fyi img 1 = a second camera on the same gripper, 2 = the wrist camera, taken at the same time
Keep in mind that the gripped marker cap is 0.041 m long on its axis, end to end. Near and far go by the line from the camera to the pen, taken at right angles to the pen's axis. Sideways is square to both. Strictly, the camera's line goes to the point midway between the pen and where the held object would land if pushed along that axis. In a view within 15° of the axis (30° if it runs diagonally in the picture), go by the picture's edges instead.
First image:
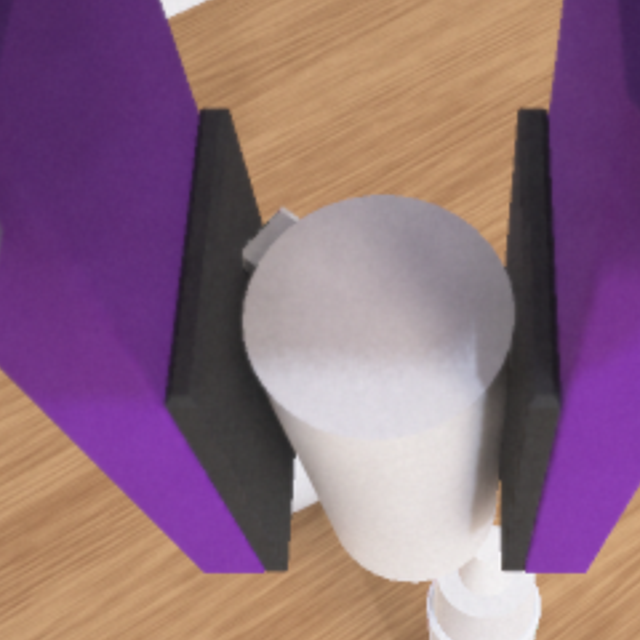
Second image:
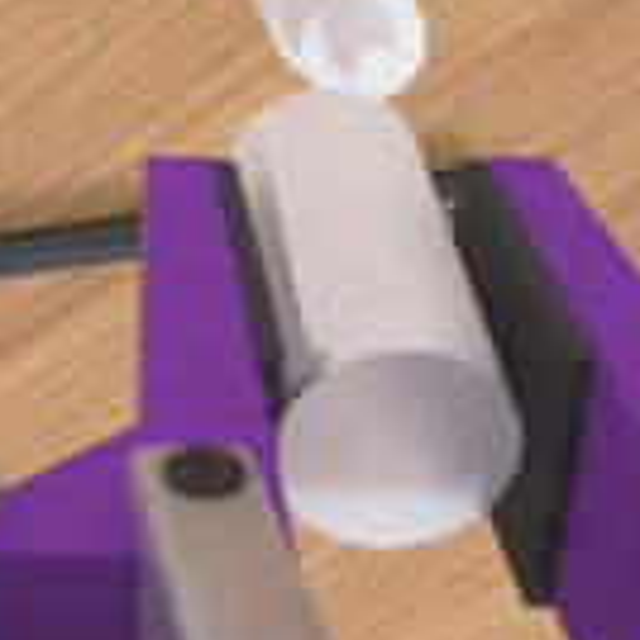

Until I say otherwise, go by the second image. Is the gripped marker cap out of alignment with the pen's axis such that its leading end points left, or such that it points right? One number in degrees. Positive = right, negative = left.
+4

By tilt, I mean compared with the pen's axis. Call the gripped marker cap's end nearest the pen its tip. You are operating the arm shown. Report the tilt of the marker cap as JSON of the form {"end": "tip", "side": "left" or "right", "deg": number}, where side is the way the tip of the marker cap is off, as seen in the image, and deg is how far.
{"end": "tip", "side": "right", "deg": 4}

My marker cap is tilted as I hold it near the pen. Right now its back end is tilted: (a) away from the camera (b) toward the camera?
a

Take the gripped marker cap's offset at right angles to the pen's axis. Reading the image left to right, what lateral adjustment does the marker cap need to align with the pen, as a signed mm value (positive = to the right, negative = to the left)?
+9.0 mm

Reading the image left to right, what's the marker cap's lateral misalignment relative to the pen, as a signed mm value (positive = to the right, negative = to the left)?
-9.0 mm
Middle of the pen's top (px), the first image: (487, 545)
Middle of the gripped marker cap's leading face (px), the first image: (413, 501)
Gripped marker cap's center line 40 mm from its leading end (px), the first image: (380, 321)
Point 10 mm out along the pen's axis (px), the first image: (490, 512)
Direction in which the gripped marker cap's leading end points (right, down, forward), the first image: [0.01, 0.31, 0.95]
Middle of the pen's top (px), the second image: (377, 68)
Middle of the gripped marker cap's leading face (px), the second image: (322, 173)
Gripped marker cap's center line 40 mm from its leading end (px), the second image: (393, 440)
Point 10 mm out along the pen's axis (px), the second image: (396, 99)
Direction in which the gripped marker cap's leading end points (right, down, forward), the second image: [0.01, -0.53, 0.85]
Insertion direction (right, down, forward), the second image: [0.00, -0.41, 0.91]
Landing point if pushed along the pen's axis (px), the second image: (291, 102)
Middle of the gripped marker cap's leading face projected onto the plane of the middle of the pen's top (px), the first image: (420, 572)

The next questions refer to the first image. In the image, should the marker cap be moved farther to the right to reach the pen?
Yes

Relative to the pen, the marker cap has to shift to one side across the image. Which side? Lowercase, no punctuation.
right

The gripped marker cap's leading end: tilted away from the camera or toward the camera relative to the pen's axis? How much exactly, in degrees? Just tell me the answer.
Away, 8 degrees

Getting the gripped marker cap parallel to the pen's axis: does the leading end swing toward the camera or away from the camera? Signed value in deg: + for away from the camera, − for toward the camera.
-8
